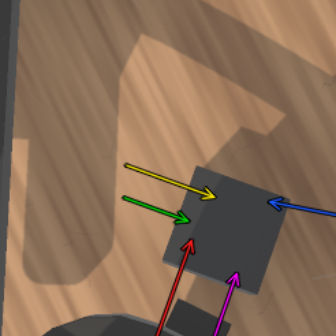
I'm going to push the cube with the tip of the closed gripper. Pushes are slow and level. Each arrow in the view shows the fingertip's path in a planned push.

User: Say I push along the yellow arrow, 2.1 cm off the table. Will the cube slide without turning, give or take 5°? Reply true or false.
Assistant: false
